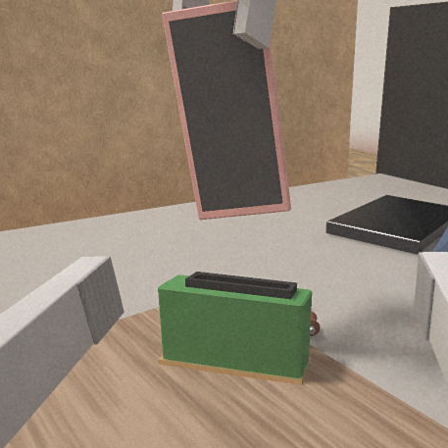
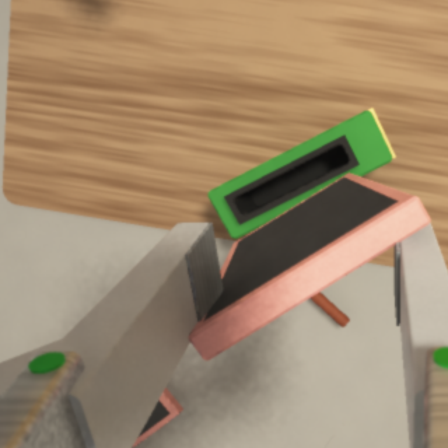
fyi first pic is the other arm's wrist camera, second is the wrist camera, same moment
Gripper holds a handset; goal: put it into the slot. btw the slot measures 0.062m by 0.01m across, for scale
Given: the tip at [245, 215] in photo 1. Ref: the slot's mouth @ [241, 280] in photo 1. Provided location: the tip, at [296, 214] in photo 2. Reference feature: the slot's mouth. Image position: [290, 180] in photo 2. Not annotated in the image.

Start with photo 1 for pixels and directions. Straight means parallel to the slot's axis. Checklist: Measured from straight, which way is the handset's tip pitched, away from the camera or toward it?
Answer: The tip is pitched 6° toward the camera.
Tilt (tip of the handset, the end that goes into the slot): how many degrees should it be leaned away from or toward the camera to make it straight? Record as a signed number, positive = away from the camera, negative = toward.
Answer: 6°
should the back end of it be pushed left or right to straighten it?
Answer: right
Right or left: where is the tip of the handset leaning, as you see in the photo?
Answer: right
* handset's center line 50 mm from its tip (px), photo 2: [300, 232]
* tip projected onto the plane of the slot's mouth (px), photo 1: [245, 274]
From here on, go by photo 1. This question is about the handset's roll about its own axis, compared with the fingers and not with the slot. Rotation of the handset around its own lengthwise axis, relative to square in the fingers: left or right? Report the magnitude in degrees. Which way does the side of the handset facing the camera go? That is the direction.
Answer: right, 30 degrees
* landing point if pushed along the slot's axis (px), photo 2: [307, 202]
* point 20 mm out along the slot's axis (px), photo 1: [241, 250]
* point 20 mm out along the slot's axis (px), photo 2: [283, 184]
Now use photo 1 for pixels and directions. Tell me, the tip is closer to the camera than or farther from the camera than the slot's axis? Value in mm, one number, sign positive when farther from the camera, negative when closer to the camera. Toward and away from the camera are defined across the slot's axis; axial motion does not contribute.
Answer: 13.5
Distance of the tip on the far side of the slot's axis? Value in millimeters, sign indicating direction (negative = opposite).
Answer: 13.5
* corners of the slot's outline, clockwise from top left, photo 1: [192, 277], [199, 273], [291, 283], [287, 288]
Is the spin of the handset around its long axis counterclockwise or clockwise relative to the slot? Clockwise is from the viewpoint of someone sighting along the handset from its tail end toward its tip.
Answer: counterclockwise
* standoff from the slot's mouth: 39.1 mm
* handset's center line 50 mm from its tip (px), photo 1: [232, 131]
